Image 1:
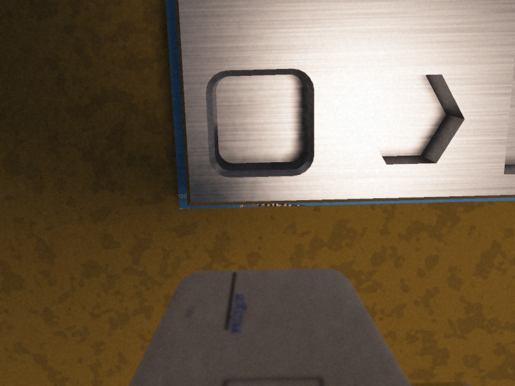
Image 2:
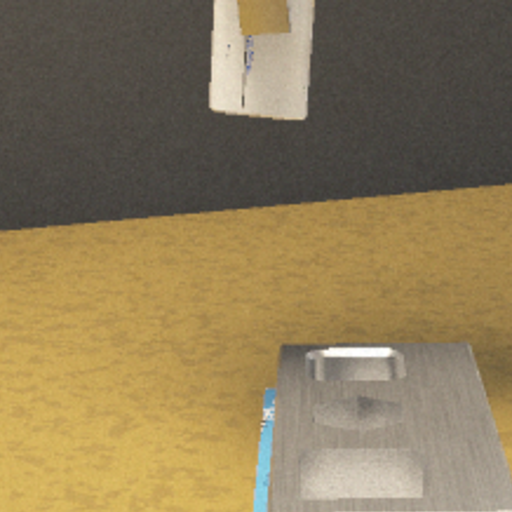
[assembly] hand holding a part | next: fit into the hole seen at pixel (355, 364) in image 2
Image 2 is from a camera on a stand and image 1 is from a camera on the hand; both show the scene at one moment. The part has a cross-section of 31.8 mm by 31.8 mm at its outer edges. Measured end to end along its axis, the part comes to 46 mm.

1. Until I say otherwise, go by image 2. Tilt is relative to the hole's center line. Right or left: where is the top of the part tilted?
right

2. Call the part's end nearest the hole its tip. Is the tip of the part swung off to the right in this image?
No.

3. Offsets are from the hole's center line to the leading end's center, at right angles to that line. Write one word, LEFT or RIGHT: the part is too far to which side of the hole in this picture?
LEFT
